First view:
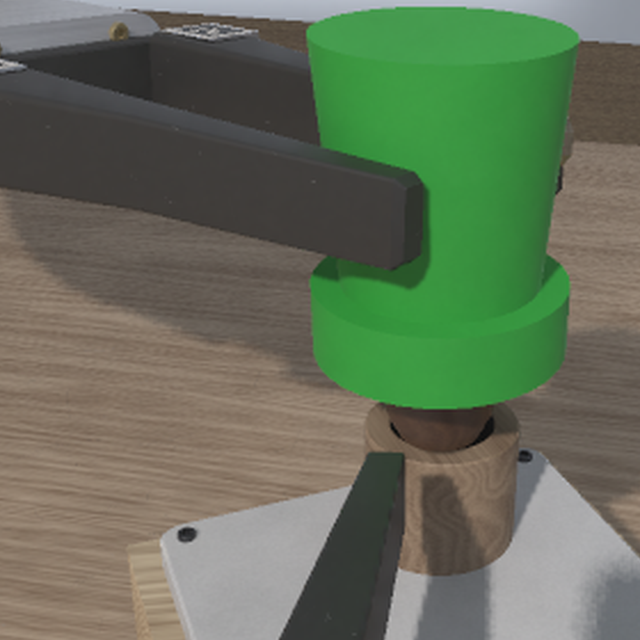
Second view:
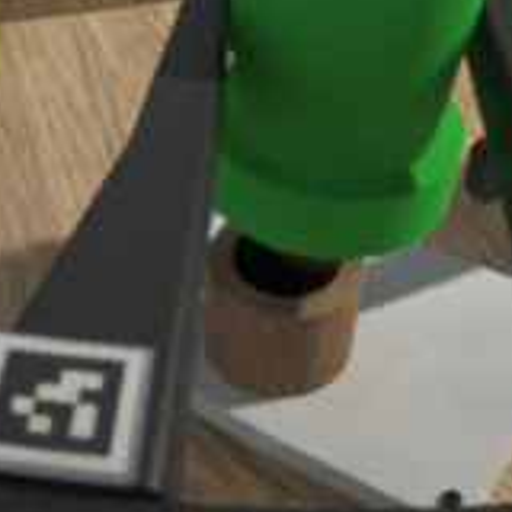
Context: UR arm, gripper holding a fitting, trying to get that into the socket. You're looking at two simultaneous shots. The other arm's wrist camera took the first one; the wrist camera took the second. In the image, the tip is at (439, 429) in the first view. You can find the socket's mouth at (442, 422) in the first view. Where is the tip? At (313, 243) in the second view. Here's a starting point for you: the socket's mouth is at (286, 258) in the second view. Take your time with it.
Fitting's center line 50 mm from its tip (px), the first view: (441, 197)
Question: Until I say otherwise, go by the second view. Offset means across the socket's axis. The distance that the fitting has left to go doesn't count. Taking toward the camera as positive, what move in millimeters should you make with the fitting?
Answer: 3.3 mm
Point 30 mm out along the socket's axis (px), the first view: (446, 290)
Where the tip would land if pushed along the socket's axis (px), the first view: (439, 437)
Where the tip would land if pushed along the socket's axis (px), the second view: (312, 250)
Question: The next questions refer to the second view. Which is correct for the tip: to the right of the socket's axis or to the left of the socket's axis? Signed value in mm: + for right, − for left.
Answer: 5.2
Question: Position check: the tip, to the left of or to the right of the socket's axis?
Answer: Right
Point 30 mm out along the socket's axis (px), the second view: (297, 146)
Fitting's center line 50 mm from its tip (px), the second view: (346, 41)
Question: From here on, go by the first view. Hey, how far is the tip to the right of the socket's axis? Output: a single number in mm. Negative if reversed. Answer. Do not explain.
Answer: -0.6
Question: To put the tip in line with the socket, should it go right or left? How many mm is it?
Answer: Right, 0.6 mm
